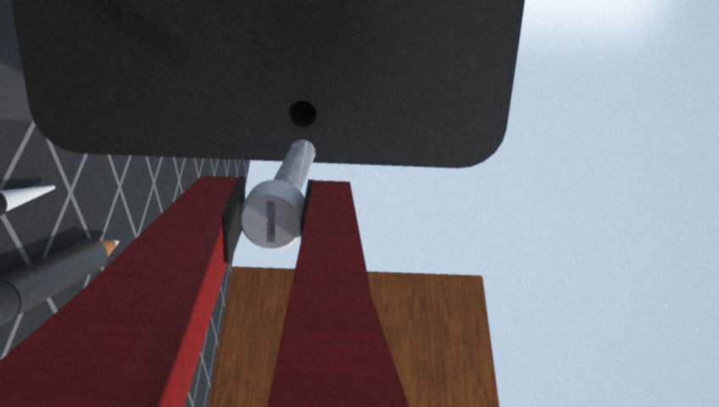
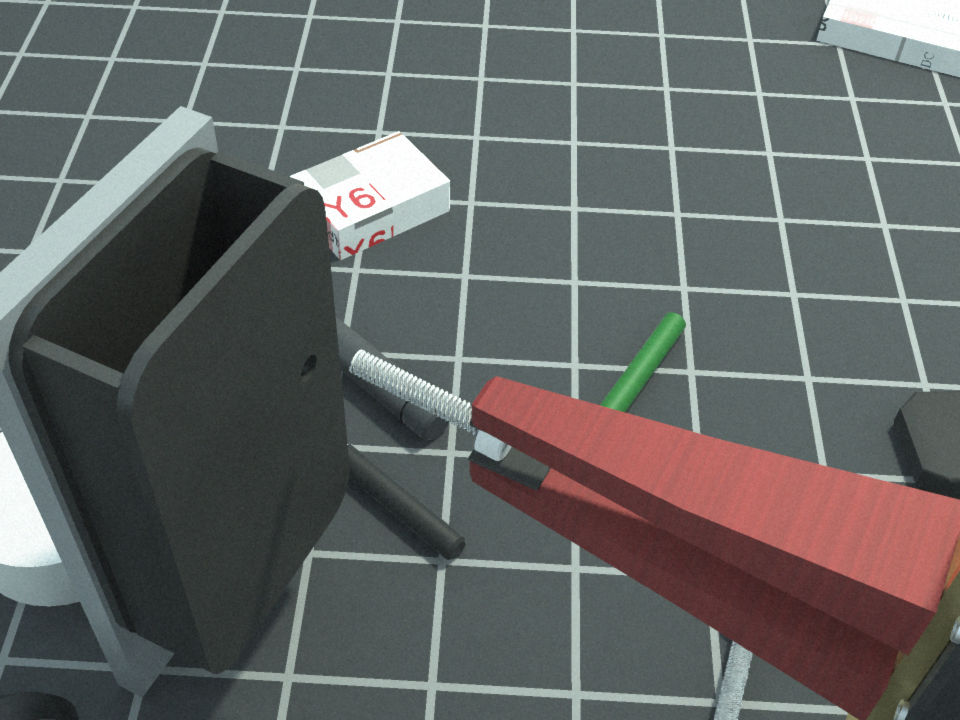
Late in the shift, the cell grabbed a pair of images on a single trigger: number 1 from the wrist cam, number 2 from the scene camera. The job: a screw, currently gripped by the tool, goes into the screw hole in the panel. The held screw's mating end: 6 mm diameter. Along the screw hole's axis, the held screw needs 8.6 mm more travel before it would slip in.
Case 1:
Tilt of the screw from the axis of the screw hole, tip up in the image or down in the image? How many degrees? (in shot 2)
Up, 4 degrees
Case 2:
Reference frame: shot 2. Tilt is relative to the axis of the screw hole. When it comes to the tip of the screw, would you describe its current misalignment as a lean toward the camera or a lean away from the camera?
Toward
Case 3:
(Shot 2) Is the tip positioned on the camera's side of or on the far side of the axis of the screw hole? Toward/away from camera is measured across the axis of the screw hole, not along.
Far side
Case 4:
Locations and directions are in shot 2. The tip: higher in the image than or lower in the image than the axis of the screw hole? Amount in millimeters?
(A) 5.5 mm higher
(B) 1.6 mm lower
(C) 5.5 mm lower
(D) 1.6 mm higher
A
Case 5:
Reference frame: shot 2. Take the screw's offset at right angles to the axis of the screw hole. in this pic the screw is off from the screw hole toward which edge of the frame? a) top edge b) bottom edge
a
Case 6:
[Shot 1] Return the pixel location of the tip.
[302, 151]
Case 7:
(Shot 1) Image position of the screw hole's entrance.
[302, 113]
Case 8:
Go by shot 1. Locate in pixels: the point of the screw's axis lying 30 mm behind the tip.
[279, 201]
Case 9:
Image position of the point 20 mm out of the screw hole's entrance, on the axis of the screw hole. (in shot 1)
[295, 143]
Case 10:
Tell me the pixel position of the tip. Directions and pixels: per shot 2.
[356, 361]
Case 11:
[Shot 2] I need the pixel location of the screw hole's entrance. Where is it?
[308, 368]
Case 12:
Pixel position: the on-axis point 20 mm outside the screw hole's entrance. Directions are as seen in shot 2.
[387, 400]
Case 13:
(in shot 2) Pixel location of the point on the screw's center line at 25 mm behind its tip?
[453, 409]
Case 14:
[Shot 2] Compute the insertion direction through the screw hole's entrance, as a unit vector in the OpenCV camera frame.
[-0.90, -0.35, 0.27]
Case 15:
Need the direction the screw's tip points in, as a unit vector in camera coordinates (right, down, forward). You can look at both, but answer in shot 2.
[-0.87, -0.42, 0.24]
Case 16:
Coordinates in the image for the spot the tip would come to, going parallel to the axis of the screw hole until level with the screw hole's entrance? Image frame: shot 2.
[322, 347]
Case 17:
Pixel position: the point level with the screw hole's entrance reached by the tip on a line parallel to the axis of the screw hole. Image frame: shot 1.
[305, 138]
